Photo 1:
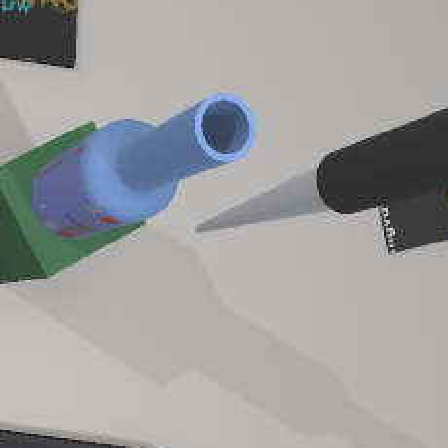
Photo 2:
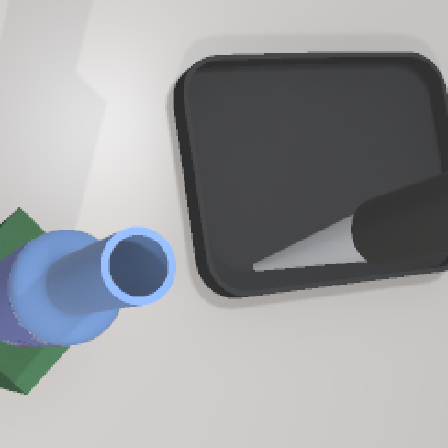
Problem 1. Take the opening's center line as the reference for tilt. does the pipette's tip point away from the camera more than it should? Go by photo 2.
yes

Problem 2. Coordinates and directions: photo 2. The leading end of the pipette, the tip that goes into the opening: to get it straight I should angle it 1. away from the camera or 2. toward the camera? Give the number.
2

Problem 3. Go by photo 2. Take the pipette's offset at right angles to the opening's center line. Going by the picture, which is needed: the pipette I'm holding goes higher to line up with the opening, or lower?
higher

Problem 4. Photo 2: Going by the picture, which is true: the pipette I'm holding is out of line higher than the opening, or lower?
lower

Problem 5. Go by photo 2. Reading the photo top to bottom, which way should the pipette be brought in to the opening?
Toward the top

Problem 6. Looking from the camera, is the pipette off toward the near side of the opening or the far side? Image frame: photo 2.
Far side

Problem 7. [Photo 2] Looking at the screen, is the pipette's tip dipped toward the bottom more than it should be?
Yes

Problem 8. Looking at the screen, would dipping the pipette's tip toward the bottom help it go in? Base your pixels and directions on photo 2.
No
